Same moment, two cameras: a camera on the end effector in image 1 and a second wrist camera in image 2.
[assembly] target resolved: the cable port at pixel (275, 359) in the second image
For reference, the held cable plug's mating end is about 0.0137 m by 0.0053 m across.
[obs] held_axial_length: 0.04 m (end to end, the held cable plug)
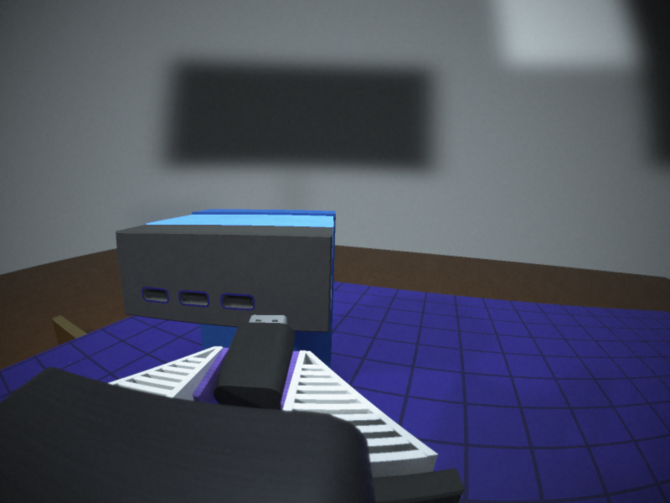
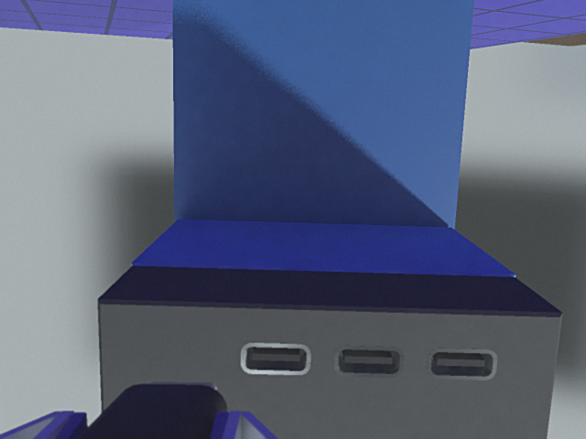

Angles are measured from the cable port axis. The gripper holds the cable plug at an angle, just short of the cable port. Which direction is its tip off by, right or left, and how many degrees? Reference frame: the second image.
Right, 4 degrees

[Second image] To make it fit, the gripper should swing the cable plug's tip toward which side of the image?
Left

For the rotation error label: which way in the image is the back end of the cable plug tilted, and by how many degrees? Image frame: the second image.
Left, 4°

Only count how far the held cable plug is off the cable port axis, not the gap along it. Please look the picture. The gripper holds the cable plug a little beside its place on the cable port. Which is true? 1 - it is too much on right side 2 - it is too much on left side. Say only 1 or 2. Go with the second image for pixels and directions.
2

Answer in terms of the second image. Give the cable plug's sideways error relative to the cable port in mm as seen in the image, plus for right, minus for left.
-17 mm

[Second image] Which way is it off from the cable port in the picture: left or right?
Left

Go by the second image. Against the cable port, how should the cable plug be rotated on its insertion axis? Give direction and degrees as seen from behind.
Clockwise 2°

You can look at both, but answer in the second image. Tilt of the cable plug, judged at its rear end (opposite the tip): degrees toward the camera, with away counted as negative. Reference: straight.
8°

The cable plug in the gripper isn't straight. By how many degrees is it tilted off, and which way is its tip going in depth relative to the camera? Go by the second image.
8°, tip away from the camera
